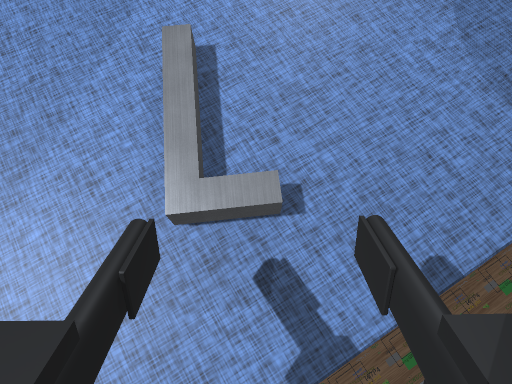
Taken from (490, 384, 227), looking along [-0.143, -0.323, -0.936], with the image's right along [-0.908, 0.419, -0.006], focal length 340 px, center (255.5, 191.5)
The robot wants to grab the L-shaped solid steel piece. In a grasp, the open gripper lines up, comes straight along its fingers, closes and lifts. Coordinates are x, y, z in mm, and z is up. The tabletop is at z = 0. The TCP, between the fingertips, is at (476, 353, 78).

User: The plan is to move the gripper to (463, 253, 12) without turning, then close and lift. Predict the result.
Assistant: It's held firmly, and lifts cleanly.

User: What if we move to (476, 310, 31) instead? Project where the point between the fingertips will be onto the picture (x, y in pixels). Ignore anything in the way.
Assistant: (228, 193)

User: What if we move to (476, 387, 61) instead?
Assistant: (288, 313)
